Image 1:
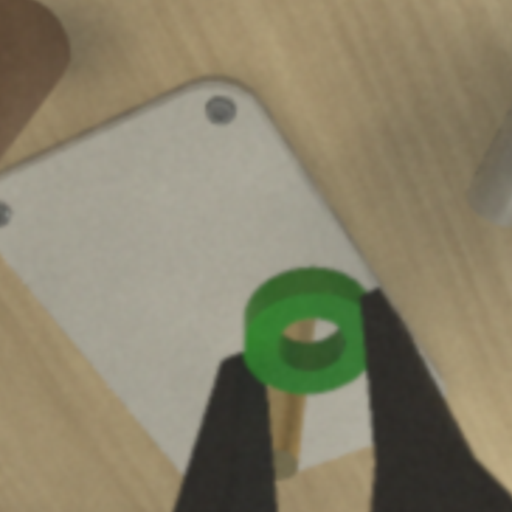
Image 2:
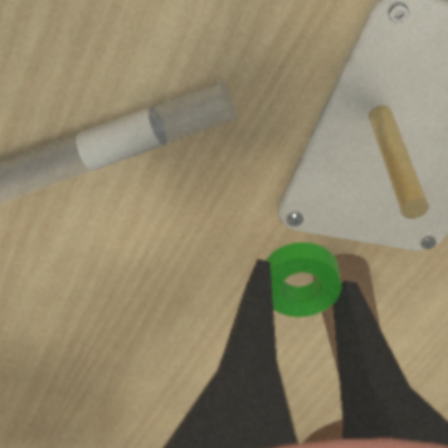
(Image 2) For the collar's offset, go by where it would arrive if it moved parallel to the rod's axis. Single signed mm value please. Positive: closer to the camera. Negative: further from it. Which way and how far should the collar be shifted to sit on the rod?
9.0
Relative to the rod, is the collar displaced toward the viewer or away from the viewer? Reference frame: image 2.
Away from the viewer
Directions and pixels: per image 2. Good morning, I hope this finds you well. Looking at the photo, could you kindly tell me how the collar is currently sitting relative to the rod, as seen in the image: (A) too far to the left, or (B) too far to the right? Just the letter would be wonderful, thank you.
A
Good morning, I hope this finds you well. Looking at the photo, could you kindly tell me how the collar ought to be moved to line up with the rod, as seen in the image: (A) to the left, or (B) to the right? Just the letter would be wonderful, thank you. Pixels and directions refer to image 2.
B
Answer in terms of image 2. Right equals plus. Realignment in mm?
28.5 mm
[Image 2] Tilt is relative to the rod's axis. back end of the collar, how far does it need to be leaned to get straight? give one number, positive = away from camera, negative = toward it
+8°
